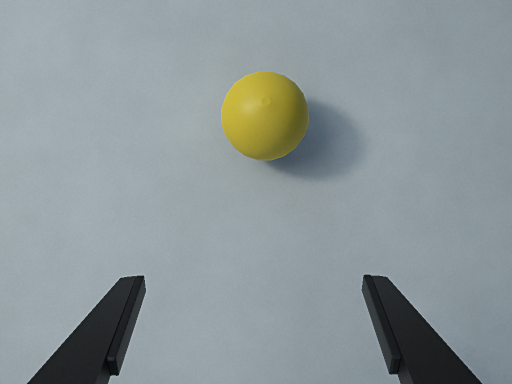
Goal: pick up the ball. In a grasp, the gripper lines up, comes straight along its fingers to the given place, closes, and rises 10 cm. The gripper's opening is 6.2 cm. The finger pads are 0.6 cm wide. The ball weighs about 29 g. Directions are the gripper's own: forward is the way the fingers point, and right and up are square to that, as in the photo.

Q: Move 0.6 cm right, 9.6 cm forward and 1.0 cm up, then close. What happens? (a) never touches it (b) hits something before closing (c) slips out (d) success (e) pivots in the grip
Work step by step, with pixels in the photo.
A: Open fingertips: [198, 138] and [333, 138]
Their height above the table: 4.8 cm
Way in: clear.
Between the pads: nothing. They close 0.8 cm short of it.
Answer: a
